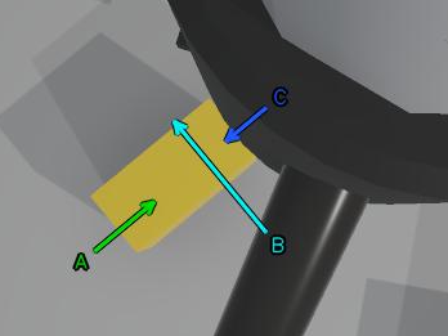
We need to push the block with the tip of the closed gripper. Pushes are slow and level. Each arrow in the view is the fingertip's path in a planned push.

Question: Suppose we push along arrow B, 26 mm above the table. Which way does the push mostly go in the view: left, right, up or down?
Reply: up

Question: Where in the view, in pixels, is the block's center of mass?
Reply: (179, 177)

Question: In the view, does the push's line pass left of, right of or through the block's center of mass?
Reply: Right of it

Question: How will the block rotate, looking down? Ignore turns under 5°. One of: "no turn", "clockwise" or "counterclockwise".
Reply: counterclockwise
